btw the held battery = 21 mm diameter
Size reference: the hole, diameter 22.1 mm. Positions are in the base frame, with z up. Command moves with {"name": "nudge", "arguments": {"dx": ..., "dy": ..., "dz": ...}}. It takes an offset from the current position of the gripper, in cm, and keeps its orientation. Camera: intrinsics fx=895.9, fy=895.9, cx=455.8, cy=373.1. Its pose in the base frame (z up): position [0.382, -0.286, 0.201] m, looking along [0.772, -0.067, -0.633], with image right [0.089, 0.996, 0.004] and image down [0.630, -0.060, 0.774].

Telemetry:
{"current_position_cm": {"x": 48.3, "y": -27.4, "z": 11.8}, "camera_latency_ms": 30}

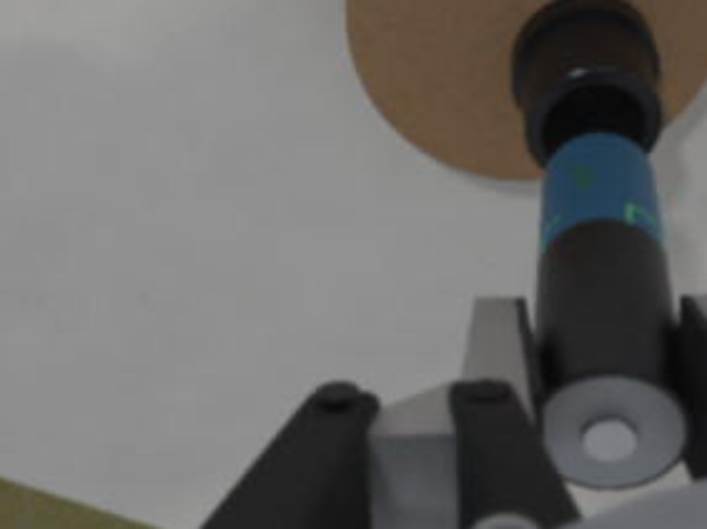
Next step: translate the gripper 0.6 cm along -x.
{"name": "nudge", "arguments": {"dx": -0.6, "dy": 0.0, "dz": 0.0}}
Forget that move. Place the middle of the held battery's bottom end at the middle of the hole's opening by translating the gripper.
{"name": "nudge", "arguments": {"dx": 0.4, "dy": 0.2, "dz": -2.3}}
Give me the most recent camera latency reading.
30 ms
